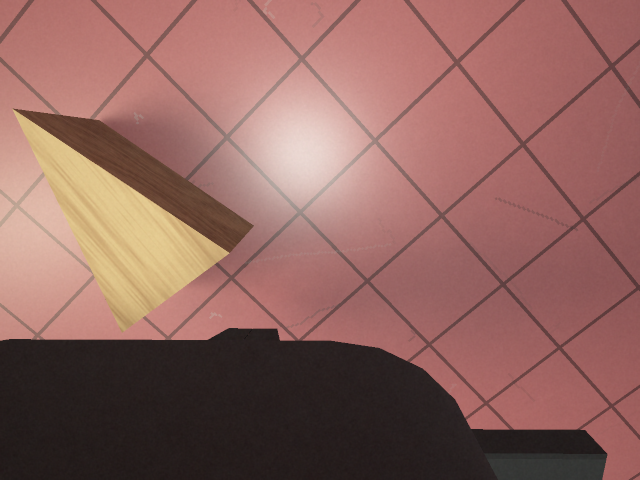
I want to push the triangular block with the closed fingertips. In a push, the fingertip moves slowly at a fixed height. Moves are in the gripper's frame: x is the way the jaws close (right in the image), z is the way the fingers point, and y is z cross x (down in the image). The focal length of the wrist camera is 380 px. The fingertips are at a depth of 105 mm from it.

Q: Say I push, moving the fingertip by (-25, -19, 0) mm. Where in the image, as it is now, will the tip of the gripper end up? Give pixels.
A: (156, 272)

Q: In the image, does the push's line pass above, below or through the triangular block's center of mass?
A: Below it

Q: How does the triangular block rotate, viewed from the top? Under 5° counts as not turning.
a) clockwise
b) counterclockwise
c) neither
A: a
